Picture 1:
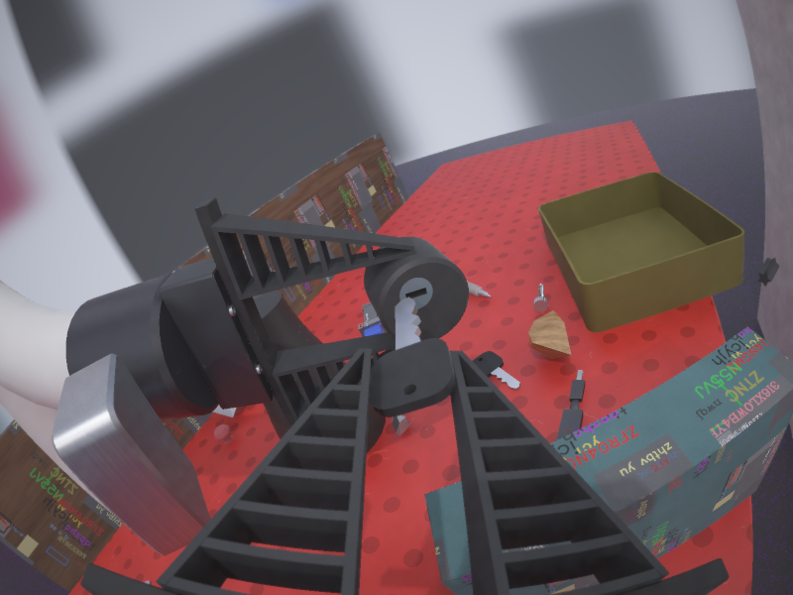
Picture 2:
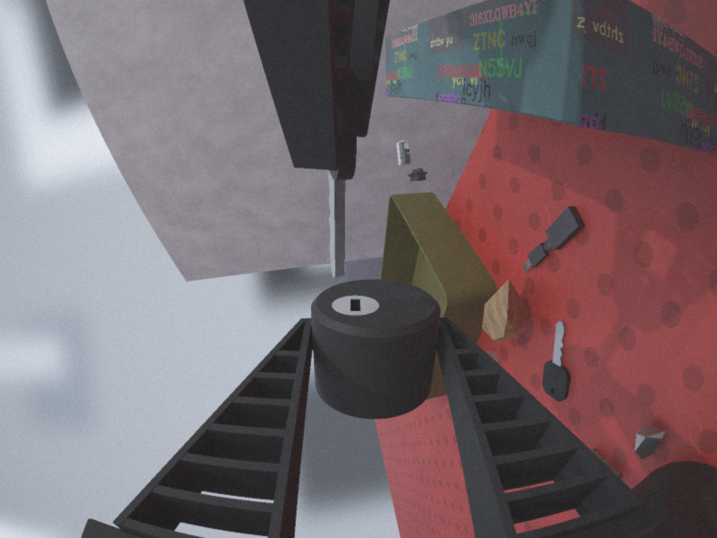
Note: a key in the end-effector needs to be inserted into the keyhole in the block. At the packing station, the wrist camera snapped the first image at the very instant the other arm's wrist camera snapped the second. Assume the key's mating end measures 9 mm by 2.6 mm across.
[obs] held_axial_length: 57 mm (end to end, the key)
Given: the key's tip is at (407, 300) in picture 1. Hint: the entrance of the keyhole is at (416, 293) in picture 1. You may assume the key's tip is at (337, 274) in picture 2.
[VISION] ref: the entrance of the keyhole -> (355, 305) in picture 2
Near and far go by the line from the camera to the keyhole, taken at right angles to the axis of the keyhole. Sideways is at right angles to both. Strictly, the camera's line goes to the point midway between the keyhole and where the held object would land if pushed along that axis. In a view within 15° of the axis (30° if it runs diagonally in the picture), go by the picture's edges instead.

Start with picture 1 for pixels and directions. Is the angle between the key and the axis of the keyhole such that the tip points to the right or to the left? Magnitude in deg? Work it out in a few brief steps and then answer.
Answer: Tip at (407, 300)
50 mm back along its center line: (412, 389)
If it were straight, that would be at (459, 375)
The difference has a component of 46.1 px to the left
At about 3.49 px/mm, that's 46.1 / 3.49 = 13.2 mm
Its tail end leans asin(13.2 / 50) = 15° that way, so its tip points to the right
Answer: Right, 15 degrees
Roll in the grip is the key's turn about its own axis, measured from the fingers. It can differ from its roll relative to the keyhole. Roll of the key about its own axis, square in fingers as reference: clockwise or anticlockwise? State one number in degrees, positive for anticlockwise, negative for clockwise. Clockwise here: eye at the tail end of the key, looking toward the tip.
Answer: +26
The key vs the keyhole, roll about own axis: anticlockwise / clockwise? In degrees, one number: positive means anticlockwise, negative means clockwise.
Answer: +13
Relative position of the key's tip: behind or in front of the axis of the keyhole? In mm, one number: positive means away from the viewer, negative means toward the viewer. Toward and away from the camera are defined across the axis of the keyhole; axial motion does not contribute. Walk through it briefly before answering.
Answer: Picture 1: tip at (407, 300), keyhole at (416, 293)
Picture 2: tip at (337, 274), keyhole at (355, 305)
Let g be the gap along the axis, d the offset away from picture 1's camera, and s the offset to the right in picture 1
s ≈ -4.8 mm
In picture 1 it looks 0.0 mm out along the axis: 0.52 g + 0.85 d + 0.02 s = 0.0
In picture 2 it looks 8.5 mm out along the axis: 0.91 g + 0.16 d + 0.39 s = 8.5
Solving: g = 12.7 mm, d = -7.7 mm
Answer: -7.7
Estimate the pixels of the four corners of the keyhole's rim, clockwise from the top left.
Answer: (405, 293), (426, 287), (427, 293), (406, 300)
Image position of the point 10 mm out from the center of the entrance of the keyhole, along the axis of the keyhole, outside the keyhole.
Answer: (424, 303)
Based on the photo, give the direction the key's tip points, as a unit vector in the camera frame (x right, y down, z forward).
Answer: [0.01, -0.50, 0.87]
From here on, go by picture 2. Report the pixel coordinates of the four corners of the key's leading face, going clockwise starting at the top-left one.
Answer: (331, 272), (340, 271), (342, 277), (333, 278)
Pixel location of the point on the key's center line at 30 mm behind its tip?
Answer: (336, 174)
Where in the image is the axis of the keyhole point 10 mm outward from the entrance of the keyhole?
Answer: (355, 275)
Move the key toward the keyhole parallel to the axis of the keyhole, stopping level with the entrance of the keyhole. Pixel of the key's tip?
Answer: (337, 315)
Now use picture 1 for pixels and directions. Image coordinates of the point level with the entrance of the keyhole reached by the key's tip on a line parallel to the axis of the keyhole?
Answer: (397, 287)
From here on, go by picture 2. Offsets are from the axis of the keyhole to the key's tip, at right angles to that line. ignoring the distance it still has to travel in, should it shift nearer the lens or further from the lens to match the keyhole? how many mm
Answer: further from the lens, 7.3 mm
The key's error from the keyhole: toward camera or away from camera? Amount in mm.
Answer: Toward camera, 7.3 mm.
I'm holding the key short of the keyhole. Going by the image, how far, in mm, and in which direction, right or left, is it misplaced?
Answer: 5.5 mm, left
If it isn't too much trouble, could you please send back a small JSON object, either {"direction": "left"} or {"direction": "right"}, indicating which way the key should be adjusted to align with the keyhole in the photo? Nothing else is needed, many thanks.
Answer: {"direction": "right"}
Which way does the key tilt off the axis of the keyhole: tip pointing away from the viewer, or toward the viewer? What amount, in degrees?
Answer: Away, 16 degrees
